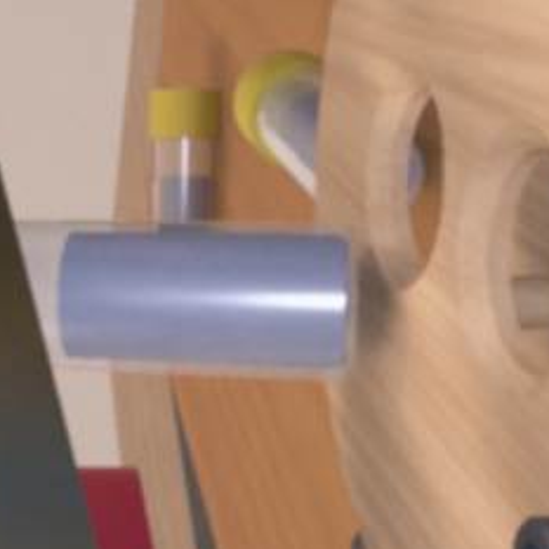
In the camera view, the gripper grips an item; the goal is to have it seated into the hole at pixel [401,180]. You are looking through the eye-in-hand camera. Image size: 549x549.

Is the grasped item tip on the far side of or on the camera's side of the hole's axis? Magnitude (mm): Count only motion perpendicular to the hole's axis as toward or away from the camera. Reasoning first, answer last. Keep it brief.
Leading end at [356, 302], hole at [401, 180]
Gap along the axis ≈ 1.9 mm
Pushed straight in, it lands at [379, 302]
Its miss has a component of 20.9 px away from the camera
Scale that way ≈ 4.14 px/mm
Offset = 20.9 / 4.14 = 5.0 mm
Answer: far side, 5.0 mm

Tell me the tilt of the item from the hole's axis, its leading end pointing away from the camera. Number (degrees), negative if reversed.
-17

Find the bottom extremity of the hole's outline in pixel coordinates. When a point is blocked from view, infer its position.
[400, 271]

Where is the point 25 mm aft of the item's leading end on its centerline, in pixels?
[69, 294]

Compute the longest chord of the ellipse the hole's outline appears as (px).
182 px

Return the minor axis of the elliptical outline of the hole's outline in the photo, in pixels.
64 px

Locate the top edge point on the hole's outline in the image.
[402, 89]

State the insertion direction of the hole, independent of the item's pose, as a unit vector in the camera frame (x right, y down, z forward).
[1.00, 0.00, 0.00]

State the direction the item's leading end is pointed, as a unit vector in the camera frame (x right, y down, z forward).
[0.96, 0.02, -0.29]

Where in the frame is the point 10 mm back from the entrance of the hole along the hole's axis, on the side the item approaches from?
[278, 180]

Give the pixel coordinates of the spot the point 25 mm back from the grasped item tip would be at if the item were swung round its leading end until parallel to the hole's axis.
[63, 302]
